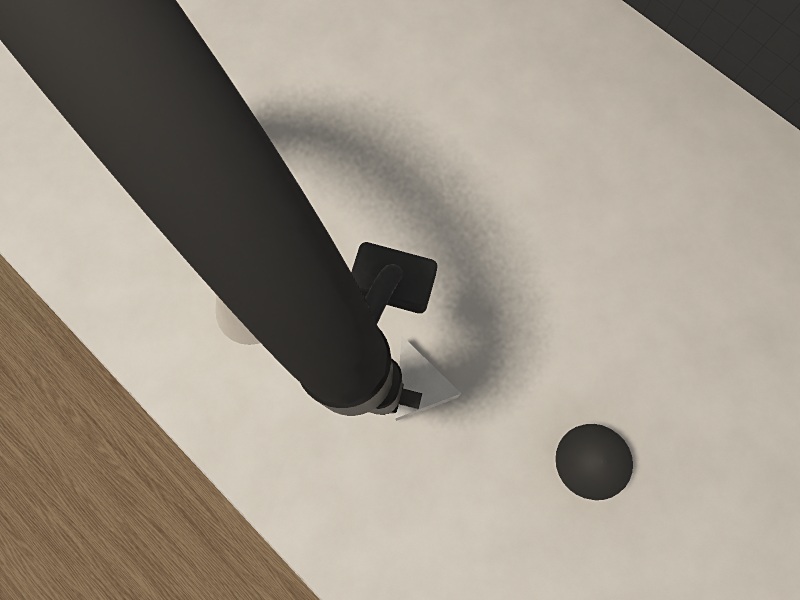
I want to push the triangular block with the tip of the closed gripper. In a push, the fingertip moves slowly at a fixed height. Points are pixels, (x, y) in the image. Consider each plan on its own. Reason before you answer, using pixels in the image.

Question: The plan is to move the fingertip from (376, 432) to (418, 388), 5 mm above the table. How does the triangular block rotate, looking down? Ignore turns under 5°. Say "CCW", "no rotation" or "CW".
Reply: Center of mass: (418, 384)
Looking along the push, its line passes 1 mm right of the center of mass.
The fingertip meets that side 51° from head-on, so it slides along it, and the force ends up right of the center of mass.
That turns it counterclockwise.
Answer: CCW

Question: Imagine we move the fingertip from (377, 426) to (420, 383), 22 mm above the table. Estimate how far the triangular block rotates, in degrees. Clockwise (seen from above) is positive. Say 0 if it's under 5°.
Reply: Center of mass: (418, 384)
The line of the push goes through the center of mass.
The fingertip meets that side 49° from head-on, so it slides along it, and the force ends up right of the center of mass.
That turns it counterclockwise.
Answer: -33

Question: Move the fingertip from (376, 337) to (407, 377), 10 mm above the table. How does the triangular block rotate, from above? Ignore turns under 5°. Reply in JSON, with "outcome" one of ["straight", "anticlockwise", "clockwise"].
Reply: Center of mass: (418, 384)
Looking along the push, its line passes 4 mm right of the center of mass.
The fingertip meets that side 48° from head-on, so it slides along it, and the force ends up left of the center of mass.
That turns it clockwise.
Answer: {"outcome": "clockwise"}

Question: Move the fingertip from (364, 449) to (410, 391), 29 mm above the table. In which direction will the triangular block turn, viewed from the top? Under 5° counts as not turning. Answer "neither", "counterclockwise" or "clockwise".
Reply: Center of mass: (418, 384)
Looking along the push, its line passes 1 mm left of the center of mass.
The fingertip meets that side 55° from head-on, so it slides along it, and the force ends up right of the center of mass.
That turns it counterclockwise.
Answer: counterclockwise
